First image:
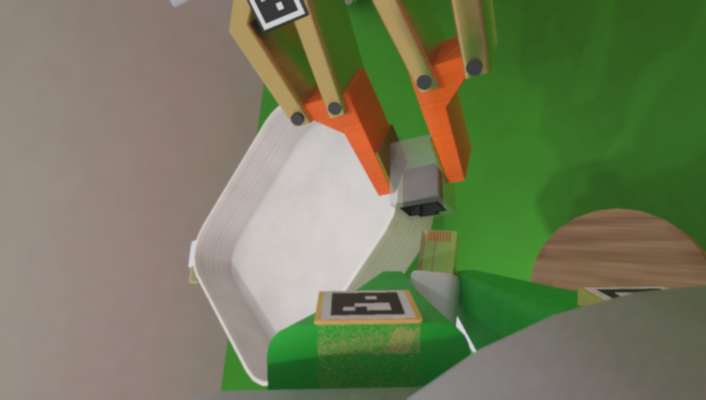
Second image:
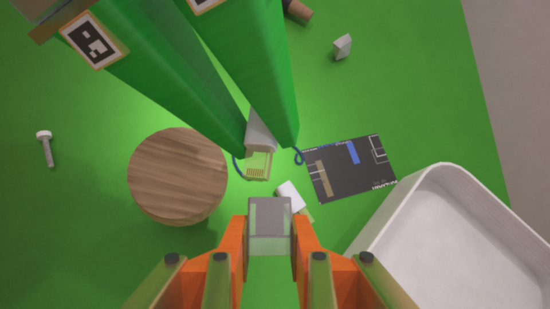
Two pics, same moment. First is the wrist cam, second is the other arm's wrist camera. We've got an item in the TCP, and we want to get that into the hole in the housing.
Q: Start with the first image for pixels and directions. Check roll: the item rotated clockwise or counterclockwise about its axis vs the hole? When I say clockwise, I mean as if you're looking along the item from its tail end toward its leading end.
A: clockwise
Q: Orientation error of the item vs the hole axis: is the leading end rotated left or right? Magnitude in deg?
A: 8° right
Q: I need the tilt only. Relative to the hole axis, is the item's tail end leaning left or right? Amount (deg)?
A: 8° left
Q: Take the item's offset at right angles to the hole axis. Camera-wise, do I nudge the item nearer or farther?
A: farther
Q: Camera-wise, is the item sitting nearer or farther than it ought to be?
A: nearer
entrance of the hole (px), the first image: (423, 209)
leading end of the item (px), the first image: (441, 233)
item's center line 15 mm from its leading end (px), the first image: (436, 276)
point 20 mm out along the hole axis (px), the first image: (424, 264)
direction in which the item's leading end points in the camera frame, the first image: [0.18, -0.92, 0.35]
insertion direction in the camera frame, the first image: [0.04, -0.92, 0.39]
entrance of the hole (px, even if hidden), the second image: (269, 200)
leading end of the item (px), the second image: (255, 178)
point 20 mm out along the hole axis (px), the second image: (269, 158)
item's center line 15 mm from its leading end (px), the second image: (260, 148)
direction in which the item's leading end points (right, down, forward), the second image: [-0.13, 0.95, -0.29]
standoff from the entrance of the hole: 9.9 mm
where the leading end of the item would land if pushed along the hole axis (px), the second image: (255, 200)
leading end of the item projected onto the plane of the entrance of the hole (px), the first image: (440, 205)
